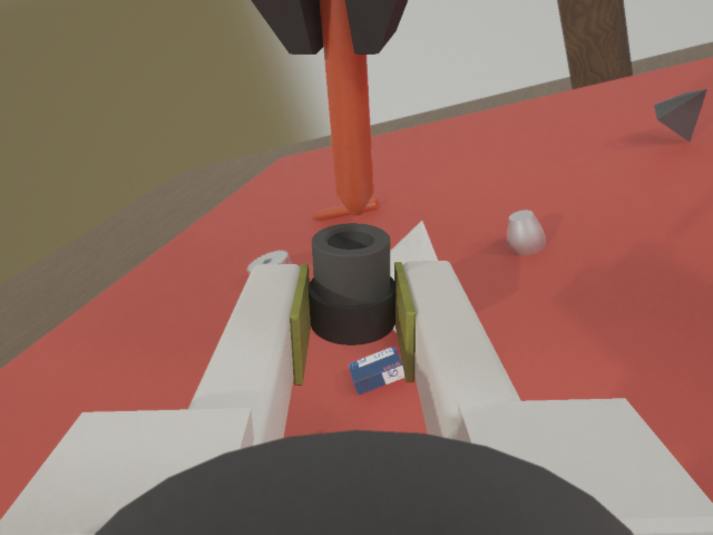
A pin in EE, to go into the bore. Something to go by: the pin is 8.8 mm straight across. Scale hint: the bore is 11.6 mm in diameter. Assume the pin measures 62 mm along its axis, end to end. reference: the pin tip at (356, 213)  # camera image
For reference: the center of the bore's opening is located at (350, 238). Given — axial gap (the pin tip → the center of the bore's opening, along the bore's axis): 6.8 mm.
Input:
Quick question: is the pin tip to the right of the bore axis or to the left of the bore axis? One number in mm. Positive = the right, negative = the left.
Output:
+1.5
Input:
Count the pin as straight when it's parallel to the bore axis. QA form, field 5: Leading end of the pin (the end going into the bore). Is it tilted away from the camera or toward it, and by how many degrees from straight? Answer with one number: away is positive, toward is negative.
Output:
2.9°
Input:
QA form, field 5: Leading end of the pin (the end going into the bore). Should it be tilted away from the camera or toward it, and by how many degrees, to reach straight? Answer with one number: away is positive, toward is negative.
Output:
-2.9°
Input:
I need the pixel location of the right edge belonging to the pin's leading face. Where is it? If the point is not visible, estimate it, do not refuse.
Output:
(362, 212)
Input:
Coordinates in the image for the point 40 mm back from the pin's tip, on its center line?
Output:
(344, 33)
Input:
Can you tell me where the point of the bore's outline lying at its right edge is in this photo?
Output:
(374, 237)
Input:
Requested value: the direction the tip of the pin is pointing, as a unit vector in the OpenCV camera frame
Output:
[0.06, 0.86, 0.51]
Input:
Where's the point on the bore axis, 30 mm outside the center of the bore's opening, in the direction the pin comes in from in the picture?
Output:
(348, 114)
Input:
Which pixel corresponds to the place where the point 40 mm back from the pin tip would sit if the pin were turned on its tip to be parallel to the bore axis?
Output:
(353, 32)
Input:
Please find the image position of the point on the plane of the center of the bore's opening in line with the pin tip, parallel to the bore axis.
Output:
(356, 239)
